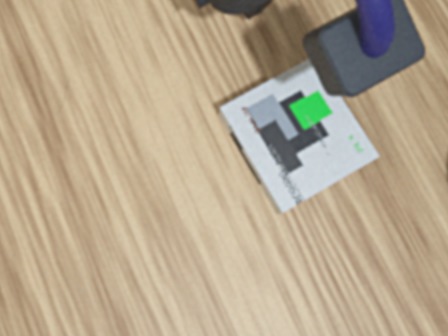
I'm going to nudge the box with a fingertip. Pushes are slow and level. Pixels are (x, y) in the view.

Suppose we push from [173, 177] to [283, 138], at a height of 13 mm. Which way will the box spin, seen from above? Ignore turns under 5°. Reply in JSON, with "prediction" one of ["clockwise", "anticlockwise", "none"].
{"prediction": "none"}
